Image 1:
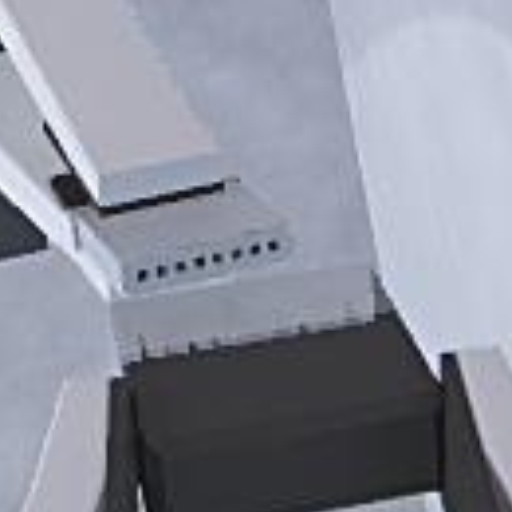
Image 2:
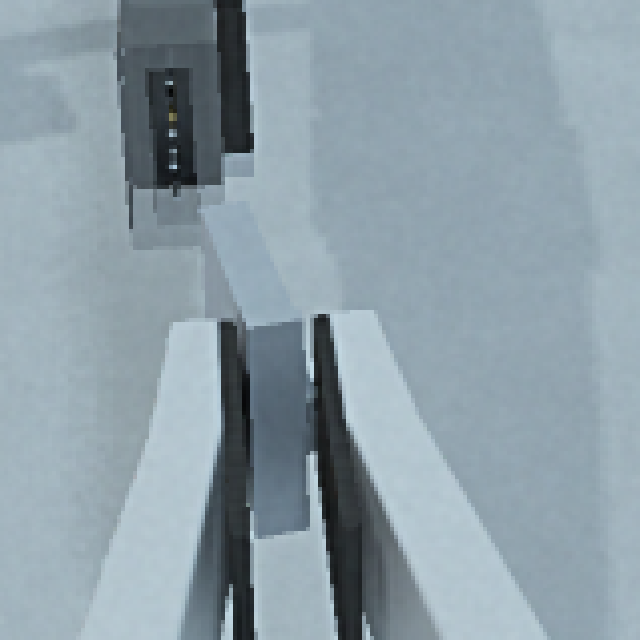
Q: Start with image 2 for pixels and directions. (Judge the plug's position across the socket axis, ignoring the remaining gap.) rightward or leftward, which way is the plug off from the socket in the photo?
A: rightward
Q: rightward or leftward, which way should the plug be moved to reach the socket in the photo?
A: leftward
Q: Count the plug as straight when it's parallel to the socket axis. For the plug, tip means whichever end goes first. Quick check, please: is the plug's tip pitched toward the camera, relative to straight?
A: No
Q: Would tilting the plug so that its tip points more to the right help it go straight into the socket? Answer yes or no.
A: yes
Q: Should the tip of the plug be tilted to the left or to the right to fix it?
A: The tip should be tilted to the right.
